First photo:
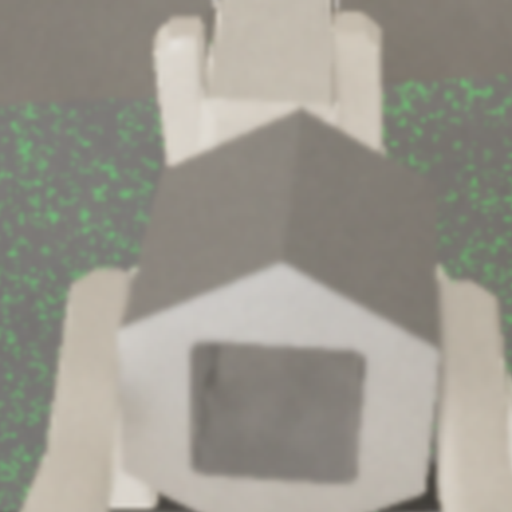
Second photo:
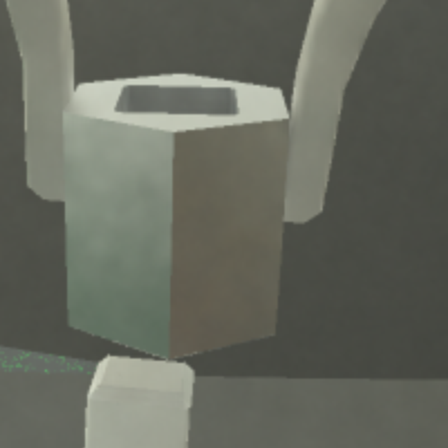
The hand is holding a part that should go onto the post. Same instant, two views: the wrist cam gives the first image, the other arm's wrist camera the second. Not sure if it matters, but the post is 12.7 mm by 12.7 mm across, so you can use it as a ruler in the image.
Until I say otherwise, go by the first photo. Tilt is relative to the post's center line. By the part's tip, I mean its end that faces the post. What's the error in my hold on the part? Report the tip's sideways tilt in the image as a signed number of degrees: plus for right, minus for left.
3°
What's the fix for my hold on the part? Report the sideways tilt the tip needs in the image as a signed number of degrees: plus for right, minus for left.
-3°
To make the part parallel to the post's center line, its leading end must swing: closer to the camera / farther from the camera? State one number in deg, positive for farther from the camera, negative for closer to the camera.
8
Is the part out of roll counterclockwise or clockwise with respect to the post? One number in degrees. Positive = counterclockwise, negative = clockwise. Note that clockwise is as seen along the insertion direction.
1
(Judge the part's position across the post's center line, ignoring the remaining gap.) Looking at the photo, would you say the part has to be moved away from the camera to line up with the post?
No
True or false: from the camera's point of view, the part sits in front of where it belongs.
False
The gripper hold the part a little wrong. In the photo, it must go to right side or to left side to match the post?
Left side
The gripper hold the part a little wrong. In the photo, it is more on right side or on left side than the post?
Right side
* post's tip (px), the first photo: x=264, y=170
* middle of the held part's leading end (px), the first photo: x=296, y=242
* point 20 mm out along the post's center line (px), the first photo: x=259, y=258
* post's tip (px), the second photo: x=143, y=373
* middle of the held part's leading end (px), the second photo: x=173, y=306
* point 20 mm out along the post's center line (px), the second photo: x=154, y=218
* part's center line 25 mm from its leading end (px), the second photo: x=177, y=102
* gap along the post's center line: 10.1 mm
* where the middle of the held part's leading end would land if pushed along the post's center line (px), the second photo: x=167, y=383
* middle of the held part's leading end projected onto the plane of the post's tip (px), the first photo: x=296, y=198
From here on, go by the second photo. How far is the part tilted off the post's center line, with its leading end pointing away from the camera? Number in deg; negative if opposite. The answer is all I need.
8
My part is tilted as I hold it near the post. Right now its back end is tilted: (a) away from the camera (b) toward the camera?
b
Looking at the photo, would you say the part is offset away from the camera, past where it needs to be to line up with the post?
No
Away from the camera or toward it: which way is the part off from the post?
toward
